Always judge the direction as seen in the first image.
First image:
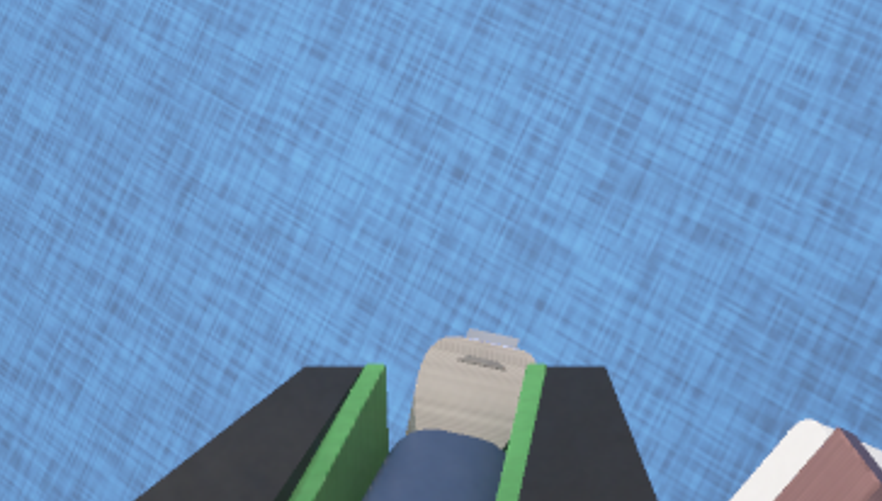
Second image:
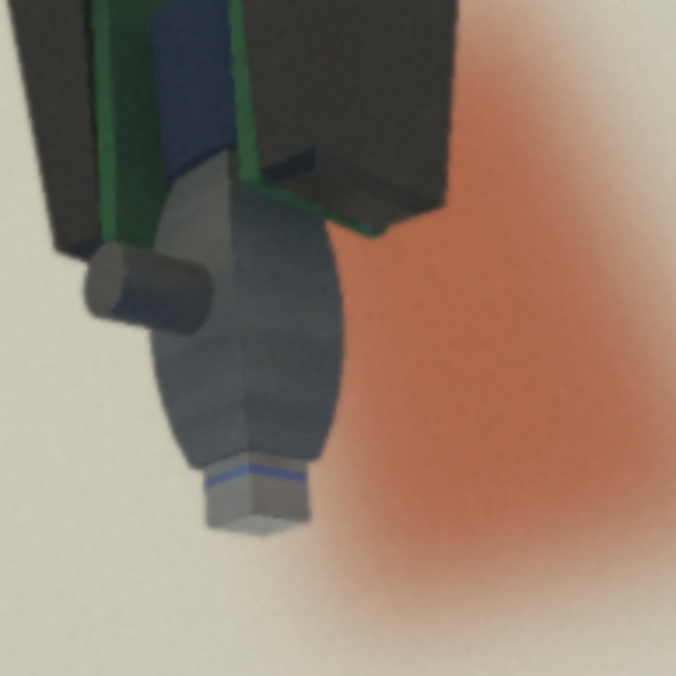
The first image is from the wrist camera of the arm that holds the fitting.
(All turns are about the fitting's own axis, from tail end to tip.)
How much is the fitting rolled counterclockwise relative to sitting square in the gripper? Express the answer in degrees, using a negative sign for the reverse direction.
-13
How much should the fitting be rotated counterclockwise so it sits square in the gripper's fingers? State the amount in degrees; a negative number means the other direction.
+13
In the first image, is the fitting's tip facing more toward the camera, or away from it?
Away
